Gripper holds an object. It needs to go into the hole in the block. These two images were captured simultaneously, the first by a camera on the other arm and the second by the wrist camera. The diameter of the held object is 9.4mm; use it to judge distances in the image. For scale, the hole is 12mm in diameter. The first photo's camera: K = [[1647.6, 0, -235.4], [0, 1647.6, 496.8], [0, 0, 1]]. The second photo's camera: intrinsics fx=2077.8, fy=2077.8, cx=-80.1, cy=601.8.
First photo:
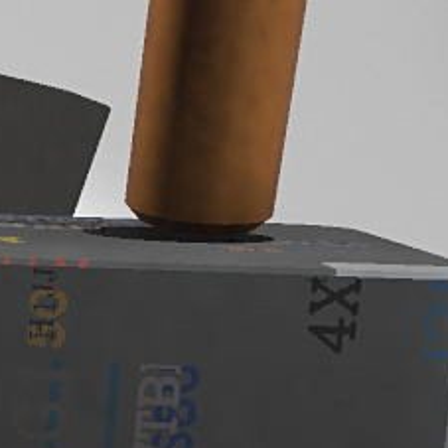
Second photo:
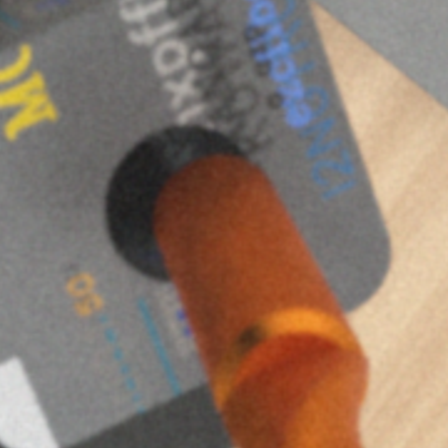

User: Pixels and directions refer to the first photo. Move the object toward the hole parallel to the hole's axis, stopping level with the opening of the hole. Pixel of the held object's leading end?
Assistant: x=195, y=232

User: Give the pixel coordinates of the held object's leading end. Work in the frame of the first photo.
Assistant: x=196, y=221

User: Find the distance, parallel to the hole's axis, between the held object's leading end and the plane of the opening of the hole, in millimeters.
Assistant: 1 mm

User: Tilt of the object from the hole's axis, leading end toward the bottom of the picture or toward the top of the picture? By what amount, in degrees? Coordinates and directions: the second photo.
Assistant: 5° up

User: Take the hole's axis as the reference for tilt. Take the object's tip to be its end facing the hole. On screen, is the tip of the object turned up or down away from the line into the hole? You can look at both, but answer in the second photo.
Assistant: up

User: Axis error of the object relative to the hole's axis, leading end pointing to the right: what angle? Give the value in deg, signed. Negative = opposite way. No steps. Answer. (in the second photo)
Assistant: 8

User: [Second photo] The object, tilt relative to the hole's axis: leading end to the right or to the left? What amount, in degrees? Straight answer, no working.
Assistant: 8° right

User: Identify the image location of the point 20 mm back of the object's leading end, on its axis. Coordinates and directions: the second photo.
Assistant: x=256, y=305

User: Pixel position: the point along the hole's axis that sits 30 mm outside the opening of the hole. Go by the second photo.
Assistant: x=309, y=309

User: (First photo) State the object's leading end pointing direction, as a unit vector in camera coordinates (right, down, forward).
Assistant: [-0.04, 0.92, 0.39]

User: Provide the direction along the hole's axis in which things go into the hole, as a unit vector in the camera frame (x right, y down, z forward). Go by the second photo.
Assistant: [-0.15, -0.39, 0.91]

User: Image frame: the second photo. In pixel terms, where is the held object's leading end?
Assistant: x=215, y=212

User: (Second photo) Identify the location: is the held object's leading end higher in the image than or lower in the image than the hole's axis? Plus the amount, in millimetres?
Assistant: 1 mm lower

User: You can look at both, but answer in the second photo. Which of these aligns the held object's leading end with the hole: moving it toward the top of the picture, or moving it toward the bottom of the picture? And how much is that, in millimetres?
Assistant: 1 mm up

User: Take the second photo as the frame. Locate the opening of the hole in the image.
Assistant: x=182, y=204

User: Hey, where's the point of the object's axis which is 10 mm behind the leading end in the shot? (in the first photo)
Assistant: x=218, y=63

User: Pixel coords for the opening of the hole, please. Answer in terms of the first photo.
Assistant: x=177, y=234

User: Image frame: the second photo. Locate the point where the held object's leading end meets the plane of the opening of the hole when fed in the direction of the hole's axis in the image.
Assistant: x=212, y=210

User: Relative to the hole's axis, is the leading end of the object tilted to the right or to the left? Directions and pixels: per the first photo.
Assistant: Left

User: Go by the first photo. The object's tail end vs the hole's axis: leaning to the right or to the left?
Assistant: Right
